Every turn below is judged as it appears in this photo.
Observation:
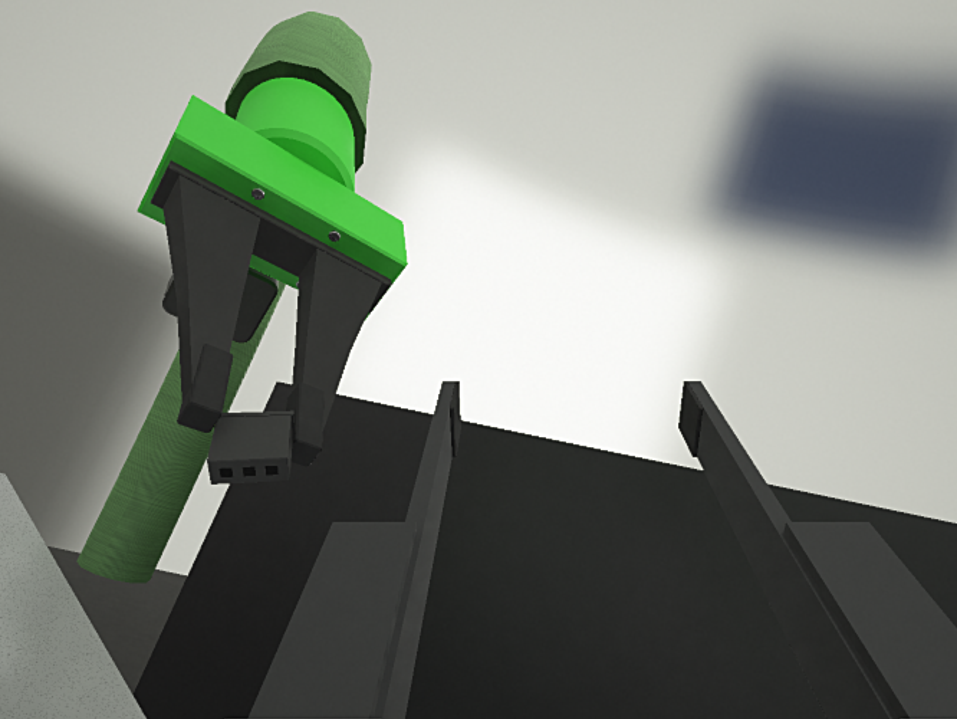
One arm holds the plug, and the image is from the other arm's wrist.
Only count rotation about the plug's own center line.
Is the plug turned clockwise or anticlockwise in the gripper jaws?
Anticlockwise

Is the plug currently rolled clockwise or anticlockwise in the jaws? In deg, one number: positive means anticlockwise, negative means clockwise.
30
